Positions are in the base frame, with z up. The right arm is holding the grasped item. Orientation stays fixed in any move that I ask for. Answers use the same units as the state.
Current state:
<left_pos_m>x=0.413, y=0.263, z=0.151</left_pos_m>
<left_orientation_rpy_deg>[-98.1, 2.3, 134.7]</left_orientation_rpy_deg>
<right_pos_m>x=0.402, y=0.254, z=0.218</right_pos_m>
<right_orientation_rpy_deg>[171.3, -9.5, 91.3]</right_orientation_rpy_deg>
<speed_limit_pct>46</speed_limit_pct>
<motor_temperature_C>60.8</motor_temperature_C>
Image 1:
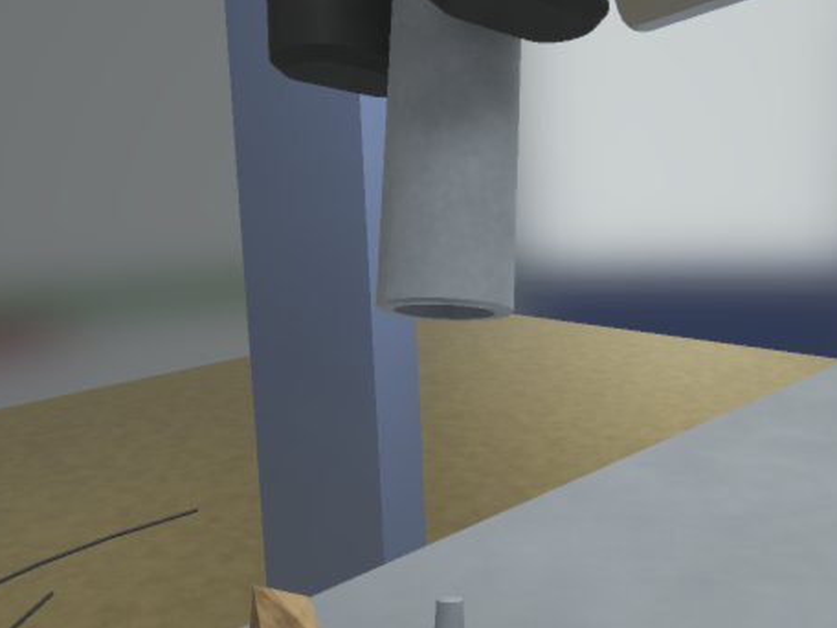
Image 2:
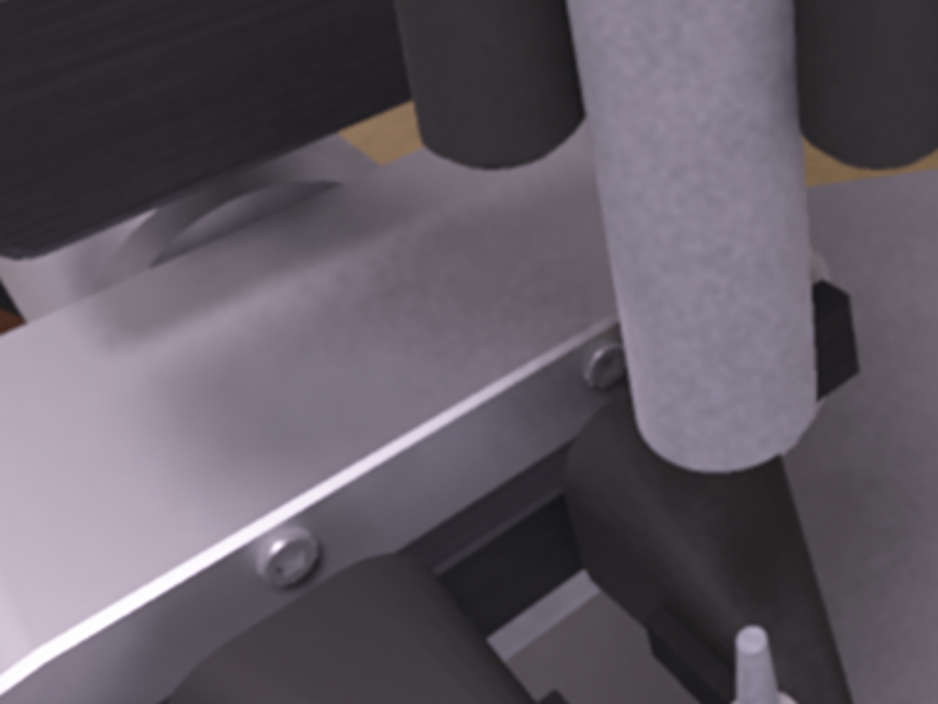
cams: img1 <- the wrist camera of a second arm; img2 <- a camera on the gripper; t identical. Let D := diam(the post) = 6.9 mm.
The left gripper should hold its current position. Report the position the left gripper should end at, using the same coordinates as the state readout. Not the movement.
x=0.413, y=0.263, z=0.151
